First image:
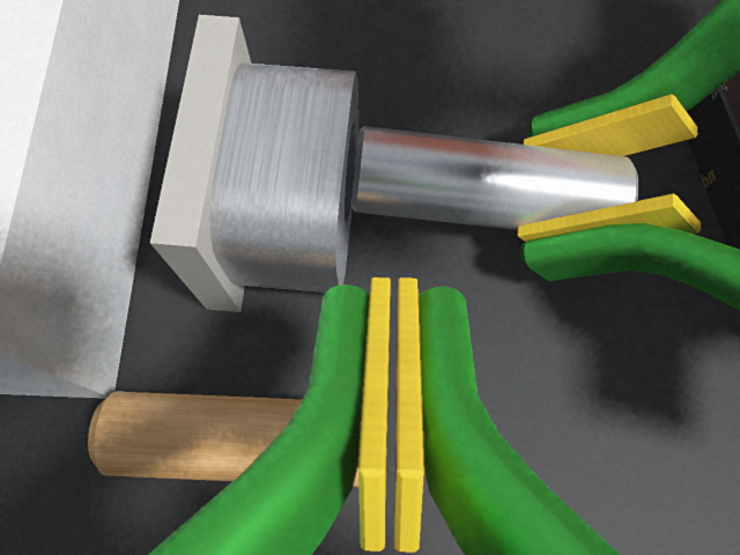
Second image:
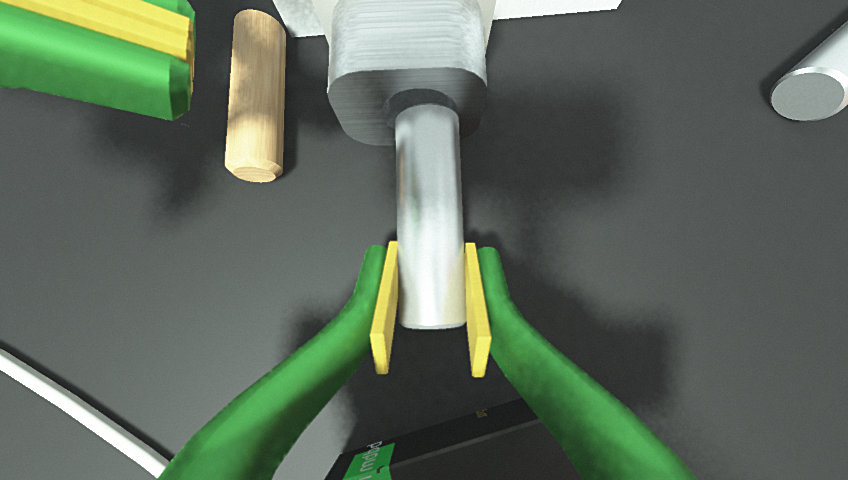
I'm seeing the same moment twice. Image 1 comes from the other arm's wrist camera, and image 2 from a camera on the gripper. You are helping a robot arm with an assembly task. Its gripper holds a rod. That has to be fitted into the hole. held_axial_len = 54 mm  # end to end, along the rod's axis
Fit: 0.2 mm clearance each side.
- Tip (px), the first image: (354, 168)
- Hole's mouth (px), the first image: (350, 174)
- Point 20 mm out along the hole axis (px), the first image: (453, 183)
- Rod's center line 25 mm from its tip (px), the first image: (480, 183)
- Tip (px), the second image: (426, 118)
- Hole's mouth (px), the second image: (419, 113)
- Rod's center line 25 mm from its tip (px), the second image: (429, 210)
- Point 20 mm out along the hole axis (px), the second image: (420, 185)
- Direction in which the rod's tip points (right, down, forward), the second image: [-0.02, -0.99, 0.13]
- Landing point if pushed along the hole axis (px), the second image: (426, 116)
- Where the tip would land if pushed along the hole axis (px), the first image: (351, 168)

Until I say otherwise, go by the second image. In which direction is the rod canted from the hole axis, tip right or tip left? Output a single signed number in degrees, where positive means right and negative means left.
0

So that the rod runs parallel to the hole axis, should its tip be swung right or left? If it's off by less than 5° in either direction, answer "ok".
ok

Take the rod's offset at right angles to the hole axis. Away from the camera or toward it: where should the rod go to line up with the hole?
Toward it

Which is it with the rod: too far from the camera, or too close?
Too far from the camera, 1.1 mm.

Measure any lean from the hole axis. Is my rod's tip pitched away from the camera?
No.

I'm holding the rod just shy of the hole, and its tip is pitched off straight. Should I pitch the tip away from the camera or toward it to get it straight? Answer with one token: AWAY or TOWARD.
AWAY

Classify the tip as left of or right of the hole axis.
Right

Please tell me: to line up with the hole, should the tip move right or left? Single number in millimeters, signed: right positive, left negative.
-1.9
